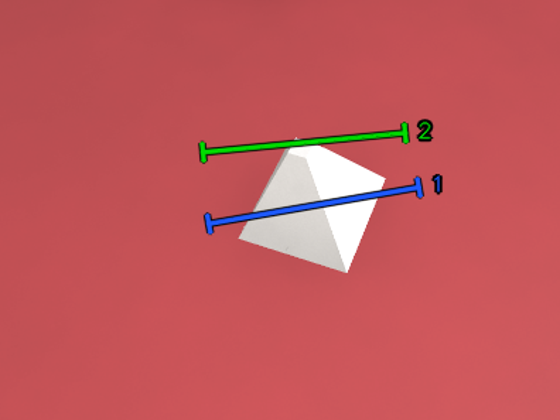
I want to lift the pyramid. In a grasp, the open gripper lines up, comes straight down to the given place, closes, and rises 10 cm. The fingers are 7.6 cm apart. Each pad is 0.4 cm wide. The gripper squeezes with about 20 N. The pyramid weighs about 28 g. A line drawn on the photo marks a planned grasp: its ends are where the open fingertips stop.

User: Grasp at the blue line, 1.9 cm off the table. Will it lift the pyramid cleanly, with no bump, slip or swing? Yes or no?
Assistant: No
